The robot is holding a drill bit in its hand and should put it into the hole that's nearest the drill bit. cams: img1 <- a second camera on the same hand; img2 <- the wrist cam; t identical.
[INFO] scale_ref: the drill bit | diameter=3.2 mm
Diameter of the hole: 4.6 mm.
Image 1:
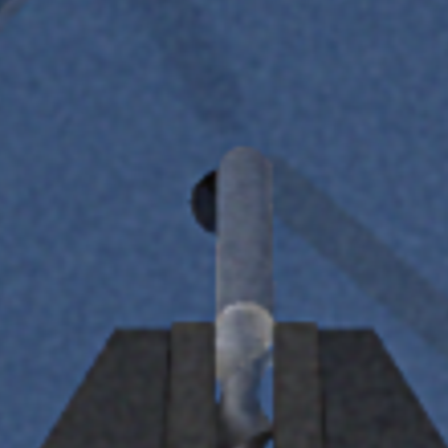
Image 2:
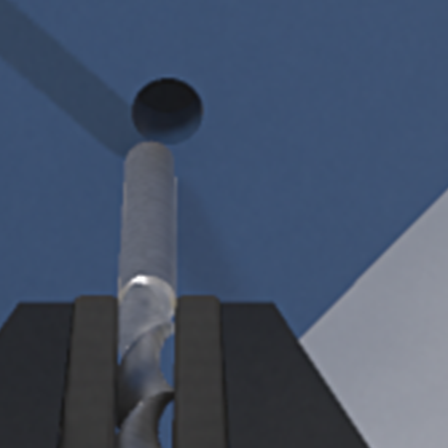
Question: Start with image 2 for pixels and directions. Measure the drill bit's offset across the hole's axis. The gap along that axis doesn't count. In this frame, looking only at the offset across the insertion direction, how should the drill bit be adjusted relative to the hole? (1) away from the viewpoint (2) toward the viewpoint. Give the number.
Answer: 2
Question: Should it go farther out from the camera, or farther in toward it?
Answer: Farther in toward the camera, 2.9 mm.
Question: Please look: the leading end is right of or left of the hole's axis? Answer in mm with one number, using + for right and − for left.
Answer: -1.1
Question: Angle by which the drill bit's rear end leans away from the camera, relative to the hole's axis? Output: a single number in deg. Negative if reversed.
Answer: -1
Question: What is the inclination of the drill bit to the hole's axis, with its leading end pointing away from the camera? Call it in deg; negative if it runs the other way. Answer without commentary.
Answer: 1
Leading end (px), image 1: [244, 168]
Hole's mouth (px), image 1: [227, 202]
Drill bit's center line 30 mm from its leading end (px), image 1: [244, 398]
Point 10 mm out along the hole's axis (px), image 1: [226, 268]
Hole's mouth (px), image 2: [167, 111]
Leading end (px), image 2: [150, 163]
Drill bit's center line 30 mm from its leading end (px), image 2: [145, 364]
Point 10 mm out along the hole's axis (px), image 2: [167, 165]
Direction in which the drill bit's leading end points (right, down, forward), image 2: [-0.14, -0.27, 0.95]
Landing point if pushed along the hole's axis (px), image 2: [150, 153]
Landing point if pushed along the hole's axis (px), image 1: [244, 158]
